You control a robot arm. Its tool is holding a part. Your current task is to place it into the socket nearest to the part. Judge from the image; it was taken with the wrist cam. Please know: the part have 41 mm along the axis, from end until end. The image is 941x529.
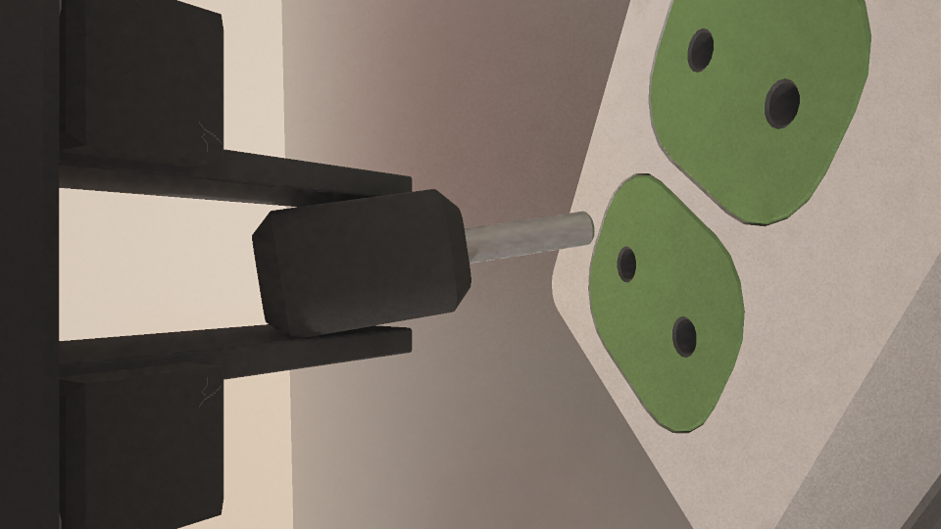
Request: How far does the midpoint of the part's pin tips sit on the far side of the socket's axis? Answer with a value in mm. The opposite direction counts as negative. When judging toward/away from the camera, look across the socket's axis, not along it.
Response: -6.2

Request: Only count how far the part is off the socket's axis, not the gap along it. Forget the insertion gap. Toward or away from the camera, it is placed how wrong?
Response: Too much toward the camera

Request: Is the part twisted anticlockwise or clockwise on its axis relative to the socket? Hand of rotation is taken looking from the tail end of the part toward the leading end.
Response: Anticlockwise

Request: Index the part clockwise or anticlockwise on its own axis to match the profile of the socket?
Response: Clockwise

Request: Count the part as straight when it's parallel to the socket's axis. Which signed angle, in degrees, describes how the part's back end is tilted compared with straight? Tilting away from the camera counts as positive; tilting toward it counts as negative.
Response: +6.5°

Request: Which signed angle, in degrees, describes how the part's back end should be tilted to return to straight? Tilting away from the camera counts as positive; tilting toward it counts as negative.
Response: -6.5°

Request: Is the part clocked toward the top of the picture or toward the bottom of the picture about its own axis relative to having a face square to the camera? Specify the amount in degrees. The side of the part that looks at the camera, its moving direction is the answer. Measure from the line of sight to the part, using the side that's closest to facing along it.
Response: Down, 1.0°

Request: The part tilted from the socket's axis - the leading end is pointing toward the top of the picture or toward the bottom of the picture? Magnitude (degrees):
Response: Up, 8.0°

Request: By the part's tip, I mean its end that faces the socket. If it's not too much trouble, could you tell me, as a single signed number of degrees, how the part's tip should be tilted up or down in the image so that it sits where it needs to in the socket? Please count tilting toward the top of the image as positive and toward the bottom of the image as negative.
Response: -8.0°

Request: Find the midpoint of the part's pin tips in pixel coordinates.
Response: (563, 230)

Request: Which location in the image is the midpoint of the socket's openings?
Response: (653, 298)

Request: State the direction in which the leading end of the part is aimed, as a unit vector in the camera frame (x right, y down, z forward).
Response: [0.96, -0.15, 0.23]

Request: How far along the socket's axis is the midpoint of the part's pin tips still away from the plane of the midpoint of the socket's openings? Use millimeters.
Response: 18.5 mm

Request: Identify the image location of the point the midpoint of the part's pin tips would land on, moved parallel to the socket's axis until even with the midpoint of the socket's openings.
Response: (675, 230)

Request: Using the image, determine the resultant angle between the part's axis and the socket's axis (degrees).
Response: 10.3°
